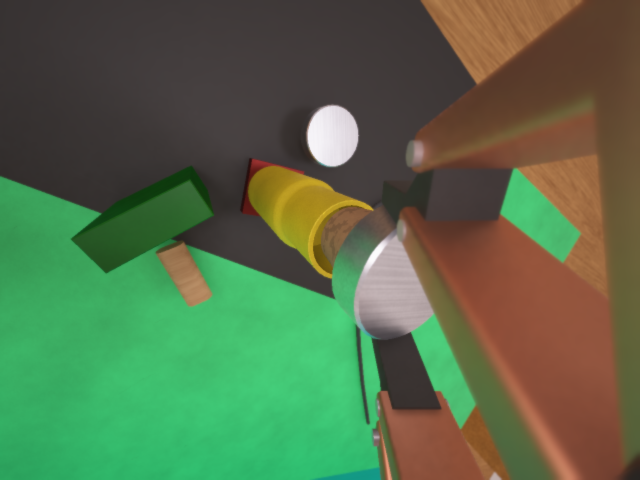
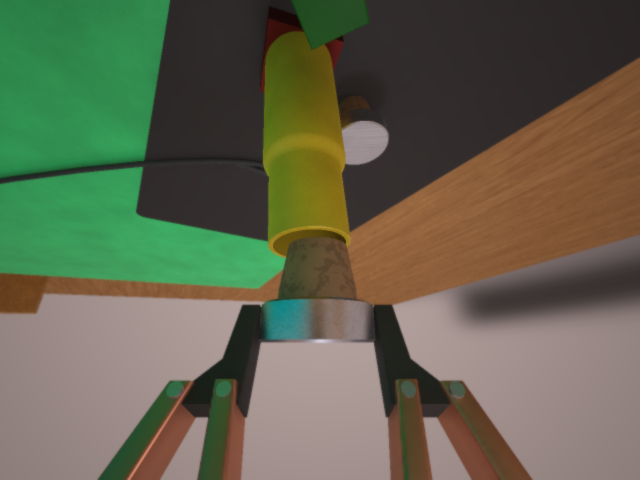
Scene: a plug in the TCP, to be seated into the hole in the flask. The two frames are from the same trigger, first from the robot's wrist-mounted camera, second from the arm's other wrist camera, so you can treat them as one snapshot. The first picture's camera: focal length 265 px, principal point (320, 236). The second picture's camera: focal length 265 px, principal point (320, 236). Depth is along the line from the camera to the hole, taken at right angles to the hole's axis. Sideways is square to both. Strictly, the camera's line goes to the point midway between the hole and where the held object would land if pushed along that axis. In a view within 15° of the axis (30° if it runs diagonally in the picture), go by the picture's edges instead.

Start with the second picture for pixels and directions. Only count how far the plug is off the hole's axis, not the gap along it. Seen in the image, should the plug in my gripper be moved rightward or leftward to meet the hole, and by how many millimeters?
Leftward, 3.6 mm
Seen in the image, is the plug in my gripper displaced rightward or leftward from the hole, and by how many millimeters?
Rightward, 3.6 mm
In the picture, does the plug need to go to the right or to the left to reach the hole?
It needs to go to the left.
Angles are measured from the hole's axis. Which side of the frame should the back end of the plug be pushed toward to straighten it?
Right
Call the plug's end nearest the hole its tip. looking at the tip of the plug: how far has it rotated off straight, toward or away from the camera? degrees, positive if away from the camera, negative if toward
-3.4°
